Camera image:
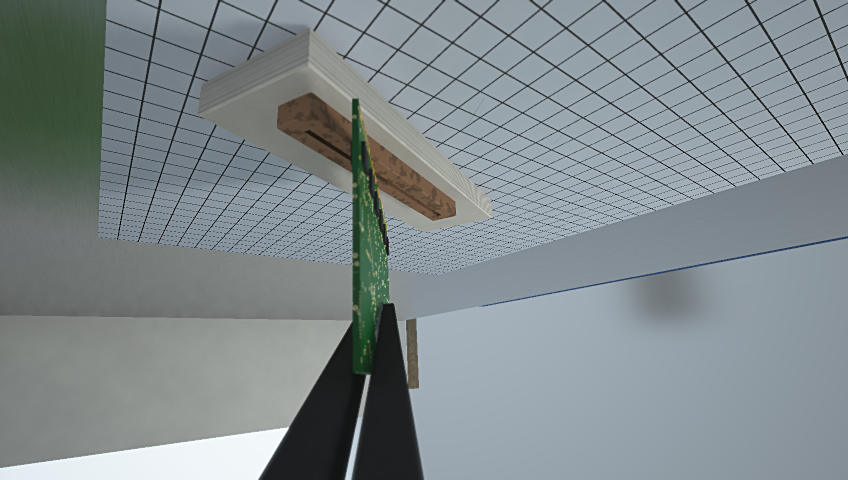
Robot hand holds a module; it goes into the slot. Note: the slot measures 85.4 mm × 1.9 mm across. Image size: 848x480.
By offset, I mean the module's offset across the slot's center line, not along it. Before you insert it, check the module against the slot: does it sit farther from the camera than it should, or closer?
Closer

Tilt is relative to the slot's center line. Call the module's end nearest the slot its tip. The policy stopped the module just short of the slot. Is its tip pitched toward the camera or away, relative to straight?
Its tip is pitched away from the camera.

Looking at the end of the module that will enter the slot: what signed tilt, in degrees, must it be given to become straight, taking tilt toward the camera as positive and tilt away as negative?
3°

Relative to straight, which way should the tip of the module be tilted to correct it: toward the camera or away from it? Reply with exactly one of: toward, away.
toward

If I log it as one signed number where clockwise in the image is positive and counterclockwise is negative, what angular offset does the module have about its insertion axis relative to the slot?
29°

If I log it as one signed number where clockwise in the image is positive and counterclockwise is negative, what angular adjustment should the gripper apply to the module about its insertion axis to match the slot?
-29°

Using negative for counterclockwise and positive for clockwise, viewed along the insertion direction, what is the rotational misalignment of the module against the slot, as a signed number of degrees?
+29°

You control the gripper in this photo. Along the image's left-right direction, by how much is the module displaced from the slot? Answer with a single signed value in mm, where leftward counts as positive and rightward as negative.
+5 mm

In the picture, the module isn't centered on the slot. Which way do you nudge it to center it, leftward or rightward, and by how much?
Rightward, 5 mm
